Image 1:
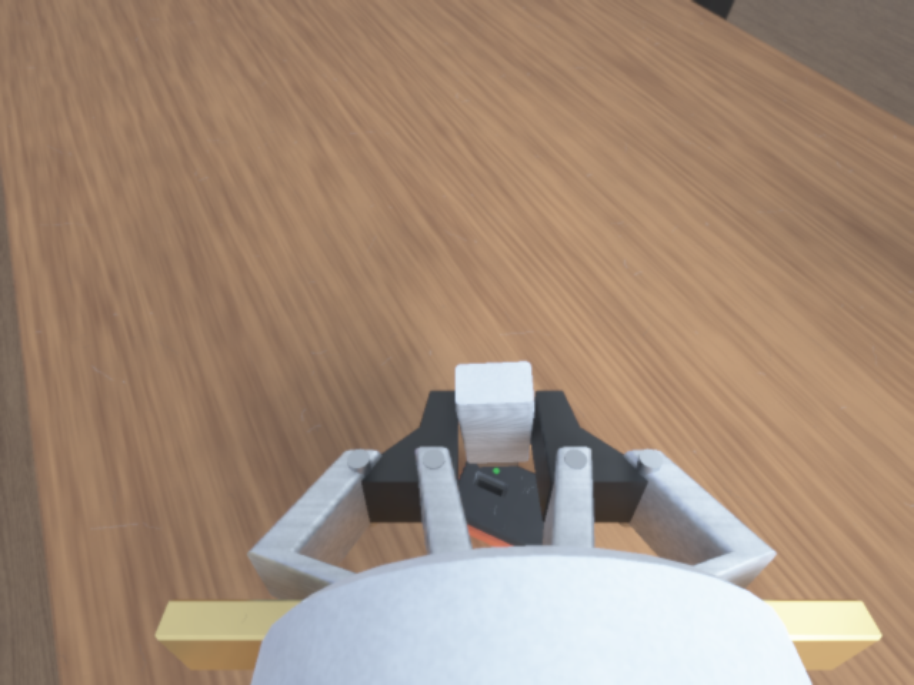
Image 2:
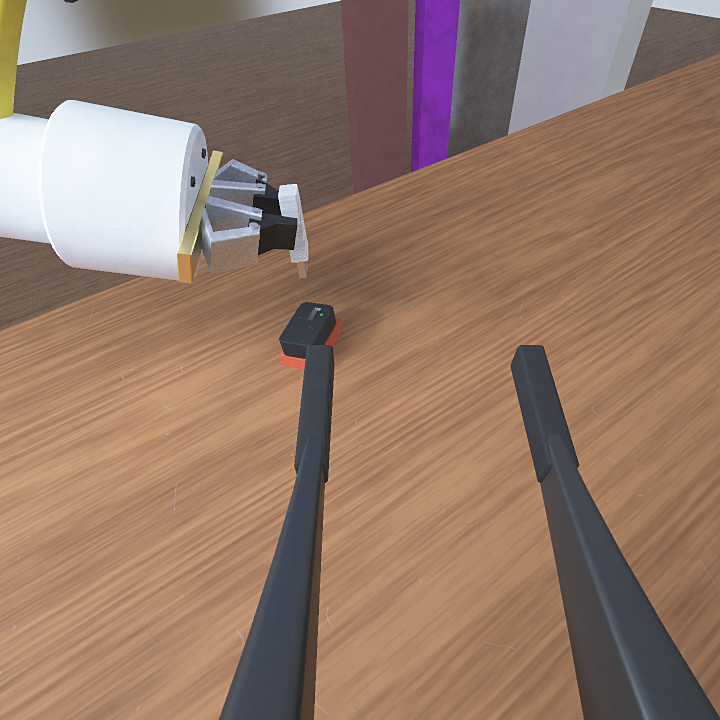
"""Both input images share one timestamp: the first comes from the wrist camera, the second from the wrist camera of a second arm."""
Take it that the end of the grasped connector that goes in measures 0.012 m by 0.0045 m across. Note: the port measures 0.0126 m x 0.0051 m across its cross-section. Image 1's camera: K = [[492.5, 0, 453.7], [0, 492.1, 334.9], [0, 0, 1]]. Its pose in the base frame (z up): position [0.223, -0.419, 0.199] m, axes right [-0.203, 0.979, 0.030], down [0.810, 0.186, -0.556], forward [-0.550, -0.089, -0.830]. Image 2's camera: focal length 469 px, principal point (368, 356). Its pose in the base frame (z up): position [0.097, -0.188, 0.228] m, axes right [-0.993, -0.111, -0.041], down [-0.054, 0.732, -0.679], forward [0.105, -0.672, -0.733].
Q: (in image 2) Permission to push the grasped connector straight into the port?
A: No. Tilt the grasped connector's tail end 3° left and 5° closer to the camera, pivoting on its tip. Turn it 24° clockwise, as seen from its tail end. Then guide it straight in.
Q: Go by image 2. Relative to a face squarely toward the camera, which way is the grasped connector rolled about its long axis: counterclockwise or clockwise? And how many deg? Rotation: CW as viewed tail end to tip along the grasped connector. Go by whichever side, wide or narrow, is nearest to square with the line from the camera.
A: Clockwise, 7°
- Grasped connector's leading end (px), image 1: (497, 459)
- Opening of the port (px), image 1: (490, 484)
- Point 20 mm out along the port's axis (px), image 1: (494, 469)
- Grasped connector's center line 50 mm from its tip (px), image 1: (493, 385)
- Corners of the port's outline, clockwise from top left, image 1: (477, 470), (509, 485), (504, 498), (472, 483)
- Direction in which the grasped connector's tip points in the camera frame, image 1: [0.09, 0.53, 0.84]
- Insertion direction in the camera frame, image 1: [0.00, 0.50, 0.87]
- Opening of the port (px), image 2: (314, 313)
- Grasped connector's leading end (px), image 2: (303, 273)
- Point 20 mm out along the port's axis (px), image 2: (308, 289)
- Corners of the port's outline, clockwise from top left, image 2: (314, 307), (321, 308), (313, 320), (306, 319)
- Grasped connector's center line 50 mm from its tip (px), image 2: (288, 192)
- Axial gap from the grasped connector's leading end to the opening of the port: 32.7 mm
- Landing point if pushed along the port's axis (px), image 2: (313, 314)
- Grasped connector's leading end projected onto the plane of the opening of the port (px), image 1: (490, 484)
